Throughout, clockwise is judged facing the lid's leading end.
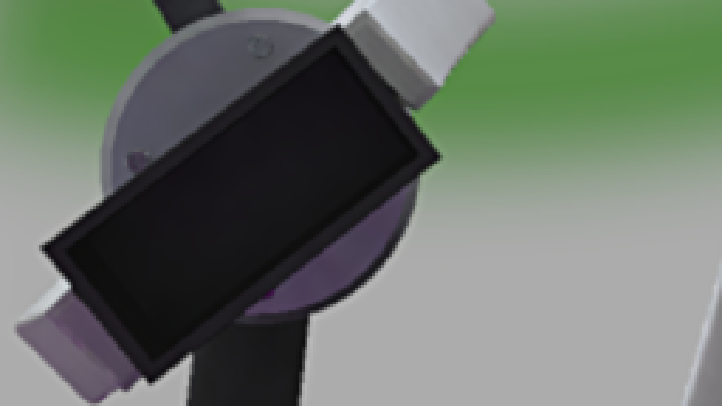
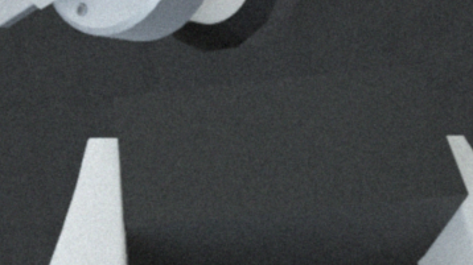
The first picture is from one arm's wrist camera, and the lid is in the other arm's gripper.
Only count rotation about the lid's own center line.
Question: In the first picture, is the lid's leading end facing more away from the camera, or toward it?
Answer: Toward
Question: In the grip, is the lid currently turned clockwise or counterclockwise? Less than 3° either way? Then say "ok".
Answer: Clockwise
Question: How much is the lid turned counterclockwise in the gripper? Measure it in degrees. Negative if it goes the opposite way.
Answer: -6
